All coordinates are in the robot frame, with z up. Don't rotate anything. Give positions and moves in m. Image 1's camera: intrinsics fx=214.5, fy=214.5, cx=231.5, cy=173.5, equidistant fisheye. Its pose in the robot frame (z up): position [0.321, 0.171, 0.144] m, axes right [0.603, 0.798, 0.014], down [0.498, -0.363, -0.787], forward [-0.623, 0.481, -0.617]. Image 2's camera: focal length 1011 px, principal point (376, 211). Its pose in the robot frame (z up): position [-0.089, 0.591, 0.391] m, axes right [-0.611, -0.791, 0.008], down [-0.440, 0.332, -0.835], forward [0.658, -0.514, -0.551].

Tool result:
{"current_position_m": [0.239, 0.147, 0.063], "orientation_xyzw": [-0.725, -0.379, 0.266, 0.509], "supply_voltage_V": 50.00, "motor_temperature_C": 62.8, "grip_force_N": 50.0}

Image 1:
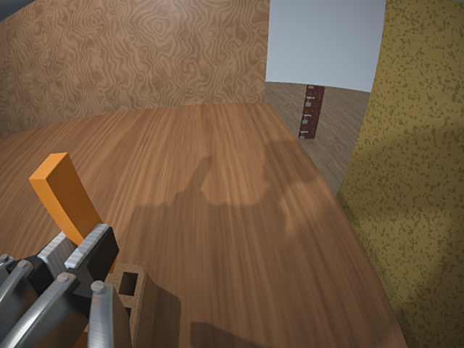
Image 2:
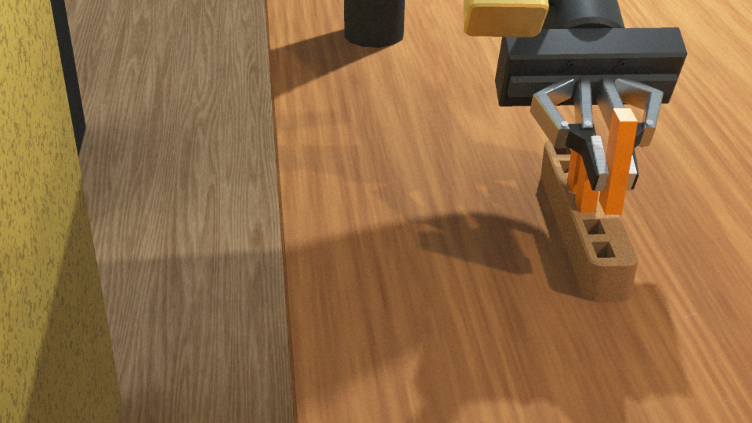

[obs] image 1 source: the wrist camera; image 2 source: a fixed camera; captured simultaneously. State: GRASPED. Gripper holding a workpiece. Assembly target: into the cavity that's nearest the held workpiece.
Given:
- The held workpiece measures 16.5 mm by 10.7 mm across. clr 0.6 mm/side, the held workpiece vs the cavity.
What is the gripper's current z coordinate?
0.063 m
